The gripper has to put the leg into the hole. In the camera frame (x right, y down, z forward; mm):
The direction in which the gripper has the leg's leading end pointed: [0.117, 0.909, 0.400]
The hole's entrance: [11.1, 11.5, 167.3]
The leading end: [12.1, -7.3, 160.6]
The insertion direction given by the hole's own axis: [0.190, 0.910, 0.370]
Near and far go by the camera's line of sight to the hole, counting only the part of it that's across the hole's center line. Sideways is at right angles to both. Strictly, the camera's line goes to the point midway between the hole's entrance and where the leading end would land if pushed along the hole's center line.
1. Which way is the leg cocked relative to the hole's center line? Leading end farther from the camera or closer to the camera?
Farther
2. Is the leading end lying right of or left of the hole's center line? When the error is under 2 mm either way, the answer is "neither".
Right
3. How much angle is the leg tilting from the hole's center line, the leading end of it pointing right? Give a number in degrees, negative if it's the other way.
-4
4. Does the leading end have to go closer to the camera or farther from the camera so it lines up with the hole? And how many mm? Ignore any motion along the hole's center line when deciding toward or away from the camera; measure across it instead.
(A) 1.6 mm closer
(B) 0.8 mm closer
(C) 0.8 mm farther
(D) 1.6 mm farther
B
